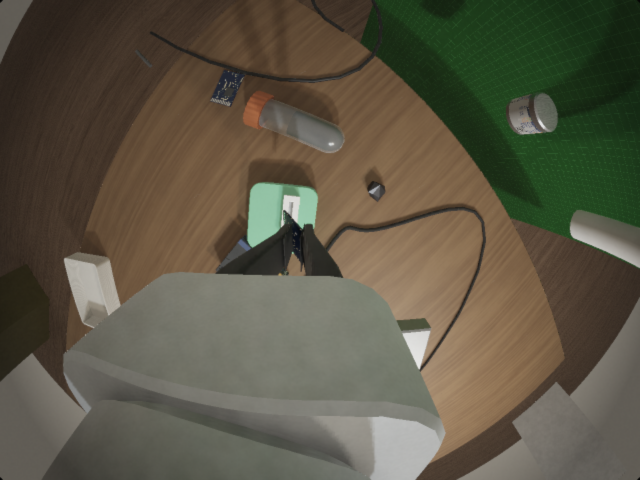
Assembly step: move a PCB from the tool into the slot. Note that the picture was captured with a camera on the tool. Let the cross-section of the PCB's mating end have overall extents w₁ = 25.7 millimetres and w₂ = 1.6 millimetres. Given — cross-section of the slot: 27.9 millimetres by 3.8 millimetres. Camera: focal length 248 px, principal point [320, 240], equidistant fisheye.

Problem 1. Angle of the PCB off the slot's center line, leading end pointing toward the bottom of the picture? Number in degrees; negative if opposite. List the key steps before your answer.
Leading end at [284, 224]
30 mm back along its center line: [298, 242]
If it were straight, that would be at [277, 233]
The difference has a component of 10.4 px toward the bottom of the picture
At about 1.41 px/mm, that's 10.4 / 1.41 = 7.4 mm
Its rear end leans asin(7.4 / 30) = 14° that way, so its leading end points toward the top of the picture
Answer: -14

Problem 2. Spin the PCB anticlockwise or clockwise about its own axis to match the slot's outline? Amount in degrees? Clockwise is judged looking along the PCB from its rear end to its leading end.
Clockwise, 7°

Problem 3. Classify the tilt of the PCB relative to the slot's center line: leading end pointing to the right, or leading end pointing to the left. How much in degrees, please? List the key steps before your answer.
Leading end at [284, 224]
30 mm back along its center line: [298, 242]
If it were straight, that would be at [277, 233]
The difference has a component of 19.3 px to the right
At about 1.44 px/mm, that's 19.3 / 1.44 = 13.4 mm
Its rear end leans asin(13.4 / 30) = 27° that way, so its leading end points to the left
Answer: Left, 27°

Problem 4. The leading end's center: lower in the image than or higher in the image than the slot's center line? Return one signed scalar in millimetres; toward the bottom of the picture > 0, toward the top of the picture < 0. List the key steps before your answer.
Leading end at [284, 224], slot at [289, 216]
Gap along the axis ≈ 31.4 mm
Pushed straight in, it lands at [288, 217]
Its miss has a component of 0.6 px toward the bottom of the picture
Scale that way ≈ 1.07 px/mm
Offset = 0.6 / 1.07 = 0.6 mm
Answer: 0.6

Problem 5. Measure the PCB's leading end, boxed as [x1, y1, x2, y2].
[283, 209, 285, 238]

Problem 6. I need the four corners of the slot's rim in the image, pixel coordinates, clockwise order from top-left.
[289, 201], [293, 202], [290, 231], [286, 231]

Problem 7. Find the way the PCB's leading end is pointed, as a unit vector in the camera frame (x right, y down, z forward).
[-0.45, -0.47, 0.76]

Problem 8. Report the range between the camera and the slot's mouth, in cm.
22.8 cm
